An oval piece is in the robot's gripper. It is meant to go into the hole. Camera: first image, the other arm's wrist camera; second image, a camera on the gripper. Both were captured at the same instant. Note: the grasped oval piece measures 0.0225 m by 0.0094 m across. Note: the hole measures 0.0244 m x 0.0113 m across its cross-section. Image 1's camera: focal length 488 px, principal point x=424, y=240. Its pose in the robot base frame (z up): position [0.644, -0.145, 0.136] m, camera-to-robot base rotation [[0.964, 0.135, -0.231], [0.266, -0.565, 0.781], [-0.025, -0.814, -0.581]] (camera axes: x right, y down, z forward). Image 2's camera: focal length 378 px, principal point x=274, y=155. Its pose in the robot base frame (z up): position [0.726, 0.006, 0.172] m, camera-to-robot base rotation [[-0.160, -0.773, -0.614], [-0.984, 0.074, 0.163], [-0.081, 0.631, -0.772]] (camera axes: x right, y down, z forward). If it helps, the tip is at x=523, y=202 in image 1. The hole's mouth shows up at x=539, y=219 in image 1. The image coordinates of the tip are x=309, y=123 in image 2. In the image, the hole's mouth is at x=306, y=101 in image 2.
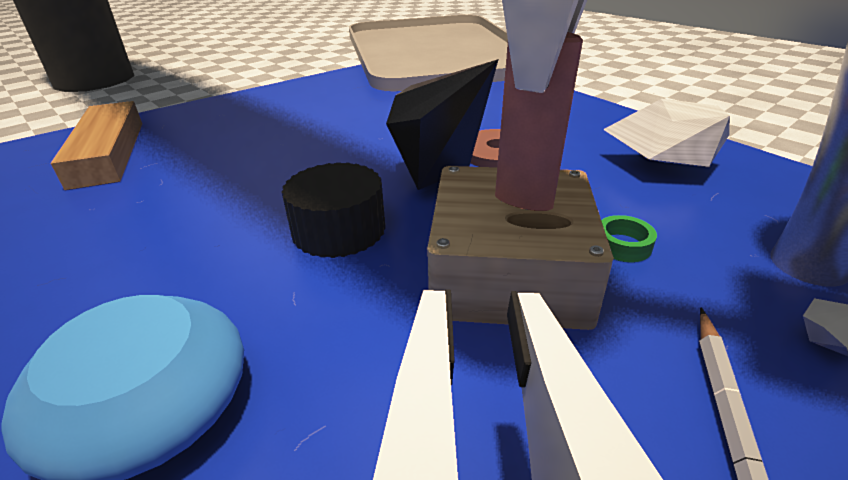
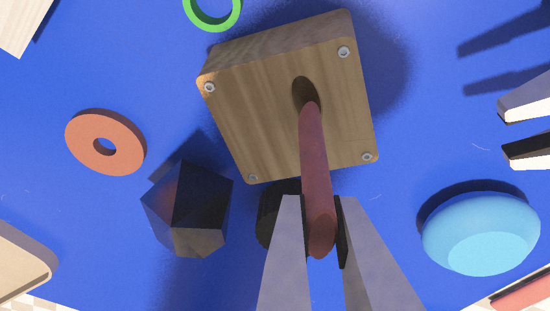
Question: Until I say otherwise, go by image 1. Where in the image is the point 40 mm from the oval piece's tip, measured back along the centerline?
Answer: x=536, y=102

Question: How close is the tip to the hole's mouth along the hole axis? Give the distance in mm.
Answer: 6.9 mm

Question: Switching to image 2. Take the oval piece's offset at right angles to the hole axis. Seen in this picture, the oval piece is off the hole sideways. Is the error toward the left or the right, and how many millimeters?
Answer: Toward the right, 1.3 mm

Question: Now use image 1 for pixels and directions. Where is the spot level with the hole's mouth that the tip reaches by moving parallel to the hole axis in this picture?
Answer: x=521, y=218

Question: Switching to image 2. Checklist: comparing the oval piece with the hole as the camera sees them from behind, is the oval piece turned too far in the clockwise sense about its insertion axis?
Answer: Yes

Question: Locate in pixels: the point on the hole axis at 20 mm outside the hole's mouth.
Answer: x=305, y=128

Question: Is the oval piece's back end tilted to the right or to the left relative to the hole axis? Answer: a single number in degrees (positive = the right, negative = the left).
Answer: 4

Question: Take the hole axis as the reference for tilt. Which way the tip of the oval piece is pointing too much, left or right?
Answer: It points too much to the left.

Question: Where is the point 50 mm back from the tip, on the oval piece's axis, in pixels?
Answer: x=318, y=208

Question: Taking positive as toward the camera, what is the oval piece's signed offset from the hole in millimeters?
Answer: -6.4 mm

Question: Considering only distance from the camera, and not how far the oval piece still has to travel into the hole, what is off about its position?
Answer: It is too far from the camera

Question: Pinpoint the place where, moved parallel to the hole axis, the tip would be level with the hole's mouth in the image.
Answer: x=309, y=114

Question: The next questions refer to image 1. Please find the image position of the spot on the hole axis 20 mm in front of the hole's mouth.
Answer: x=545, y=173

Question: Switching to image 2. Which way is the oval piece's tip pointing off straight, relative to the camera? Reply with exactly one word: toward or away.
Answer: away

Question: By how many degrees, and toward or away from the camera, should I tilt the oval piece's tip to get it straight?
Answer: 2 degrees, toward the camera.
